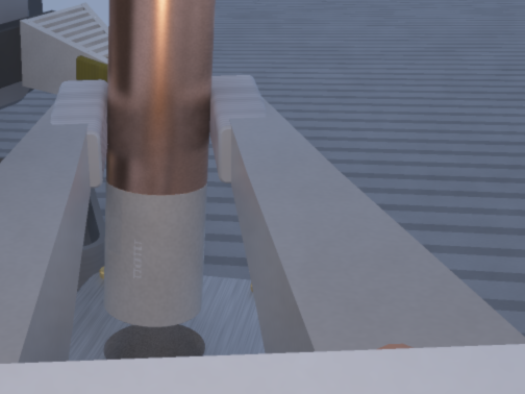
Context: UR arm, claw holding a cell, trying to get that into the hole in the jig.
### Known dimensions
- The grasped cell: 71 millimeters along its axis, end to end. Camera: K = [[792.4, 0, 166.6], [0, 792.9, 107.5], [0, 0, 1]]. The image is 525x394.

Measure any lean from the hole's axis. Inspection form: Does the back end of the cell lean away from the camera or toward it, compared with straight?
The back end leans 1.5° away from the camera.
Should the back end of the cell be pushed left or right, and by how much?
Left, 3.6°
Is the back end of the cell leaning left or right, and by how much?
Right, 3.6°
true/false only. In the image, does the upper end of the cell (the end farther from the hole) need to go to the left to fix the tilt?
true
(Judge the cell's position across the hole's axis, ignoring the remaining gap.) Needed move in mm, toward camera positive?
4.7 mm
